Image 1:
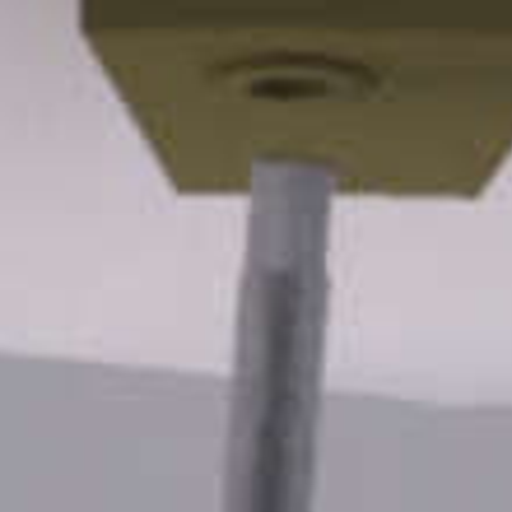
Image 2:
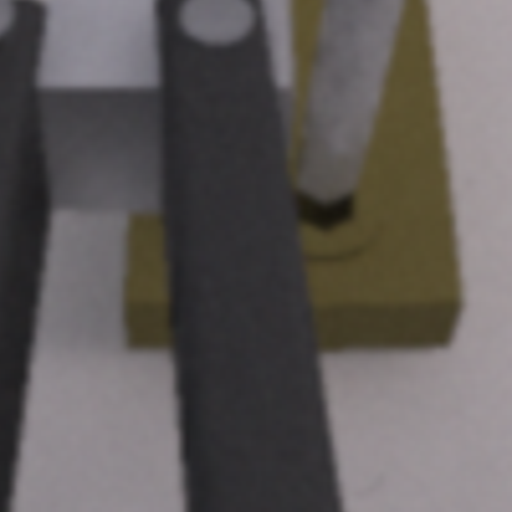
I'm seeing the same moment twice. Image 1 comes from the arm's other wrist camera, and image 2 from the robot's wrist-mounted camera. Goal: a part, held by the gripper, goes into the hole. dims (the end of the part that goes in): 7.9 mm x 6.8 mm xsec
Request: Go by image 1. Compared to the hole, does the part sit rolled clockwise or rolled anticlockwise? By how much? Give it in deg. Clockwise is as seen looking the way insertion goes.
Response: 1° anticlockwise
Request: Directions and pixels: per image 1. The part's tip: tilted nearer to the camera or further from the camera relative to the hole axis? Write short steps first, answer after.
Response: If it were straight, the part would be seen about 78° from end-on
It's seen about 82° from end-on
Its rear end leans 82 - 78 = 4° further from the camera, so its tip points nearer to the camera
=> nearer
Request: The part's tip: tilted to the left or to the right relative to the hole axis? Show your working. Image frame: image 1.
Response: Tip at (293, 162)
30 mm back along its center line: (268, 502)
If it were straight, that would be at (289, 505)
The difference has a component of 21.4 px to the left
At about 11.5 px/mm, that's 21.4 / 11.5 = 1.9 mm
Its rear end leans asin(1.9 / 30) = 4° that way, so its tip points to the right
=> right
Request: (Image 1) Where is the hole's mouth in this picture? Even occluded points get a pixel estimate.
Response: (288, 90)
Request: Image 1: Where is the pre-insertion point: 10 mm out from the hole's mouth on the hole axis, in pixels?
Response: (287, 200)
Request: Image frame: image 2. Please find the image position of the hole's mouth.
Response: (324, 203)
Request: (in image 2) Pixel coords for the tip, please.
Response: (324, 178)
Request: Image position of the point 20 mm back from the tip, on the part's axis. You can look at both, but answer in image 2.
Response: (349, 69)
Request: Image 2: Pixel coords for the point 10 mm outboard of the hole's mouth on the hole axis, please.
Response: (330, 158)
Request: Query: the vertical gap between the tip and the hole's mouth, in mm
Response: 6.7
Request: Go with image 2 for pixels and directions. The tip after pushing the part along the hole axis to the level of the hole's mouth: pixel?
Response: (320, 208)
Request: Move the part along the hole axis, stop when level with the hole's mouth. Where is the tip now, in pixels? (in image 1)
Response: (294, 88)
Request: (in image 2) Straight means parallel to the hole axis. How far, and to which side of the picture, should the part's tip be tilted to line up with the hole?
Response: 3° to the right
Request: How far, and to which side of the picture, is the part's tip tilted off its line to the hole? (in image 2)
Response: 3° to the left
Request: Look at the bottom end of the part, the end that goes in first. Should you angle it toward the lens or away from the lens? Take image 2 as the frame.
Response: away
